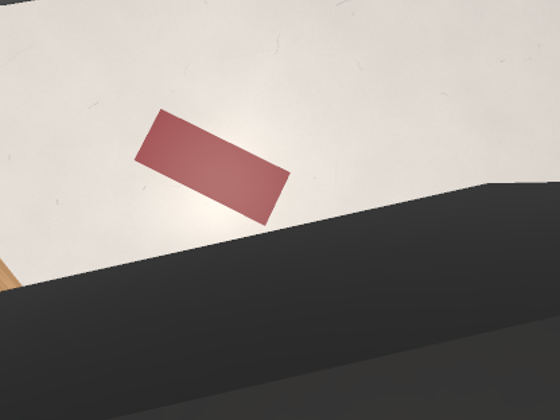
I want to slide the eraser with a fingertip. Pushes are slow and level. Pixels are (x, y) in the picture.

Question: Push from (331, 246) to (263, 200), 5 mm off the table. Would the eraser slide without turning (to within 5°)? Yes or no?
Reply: Yes
